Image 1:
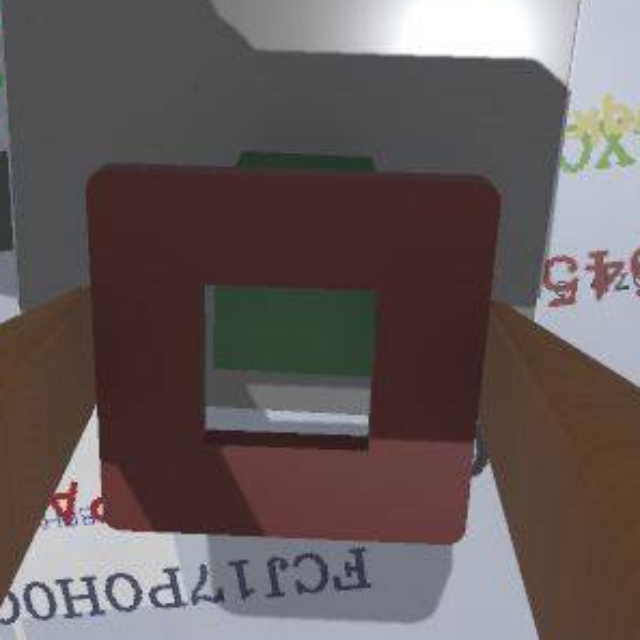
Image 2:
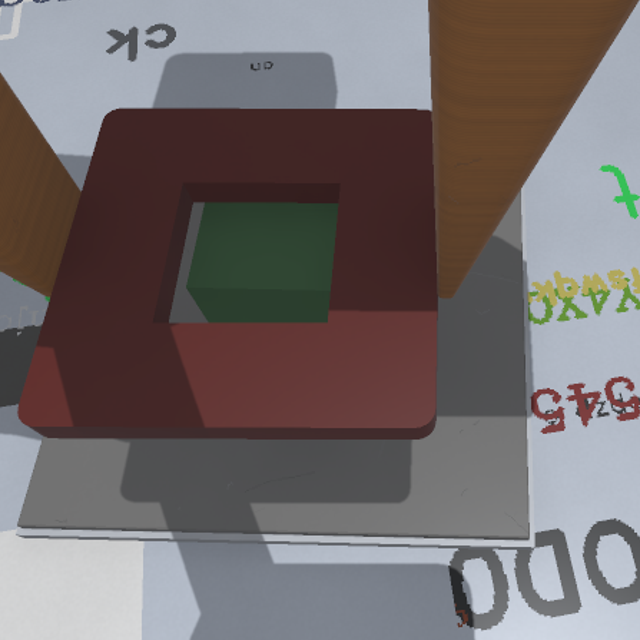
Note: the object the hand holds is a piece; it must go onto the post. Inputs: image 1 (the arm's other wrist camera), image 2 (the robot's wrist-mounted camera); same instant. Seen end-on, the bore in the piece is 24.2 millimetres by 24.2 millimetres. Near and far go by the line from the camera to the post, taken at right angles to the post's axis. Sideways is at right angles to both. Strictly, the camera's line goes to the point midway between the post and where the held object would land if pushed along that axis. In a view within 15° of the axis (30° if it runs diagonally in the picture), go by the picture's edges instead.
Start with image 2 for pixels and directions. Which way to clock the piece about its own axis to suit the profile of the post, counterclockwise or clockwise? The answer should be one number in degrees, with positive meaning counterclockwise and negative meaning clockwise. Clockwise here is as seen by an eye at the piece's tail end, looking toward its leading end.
-1
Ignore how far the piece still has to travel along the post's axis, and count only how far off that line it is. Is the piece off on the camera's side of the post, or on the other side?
the camera's side
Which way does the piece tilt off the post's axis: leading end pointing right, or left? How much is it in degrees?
0 degrees
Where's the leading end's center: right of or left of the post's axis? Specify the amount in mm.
4.3 mm left
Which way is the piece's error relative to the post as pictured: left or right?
Left
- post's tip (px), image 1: (295, 297)
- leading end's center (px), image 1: (288, 357)
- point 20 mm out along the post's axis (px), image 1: (290, 348)
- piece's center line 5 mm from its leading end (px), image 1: (287, 370)
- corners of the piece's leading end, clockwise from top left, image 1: (92, 161), (497, 174), (460, 528), (109, 513)
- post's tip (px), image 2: (272, 225)
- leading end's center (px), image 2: (259, 267)
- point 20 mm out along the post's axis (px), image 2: (240, 140)
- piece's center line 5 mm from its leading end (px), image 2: (251, 249)
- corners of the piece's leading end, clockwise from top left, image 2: (118, 129), (440, 130), (436, 440), (32, 439)
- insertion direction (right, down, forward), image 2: [0.00, 0.46, 0.89]
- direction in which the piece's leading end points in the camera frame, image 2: [0.00, 0.46, 0.89]
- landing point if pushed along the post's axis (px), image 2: (261, 272)
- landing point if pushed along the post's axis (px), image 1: (289, 353)
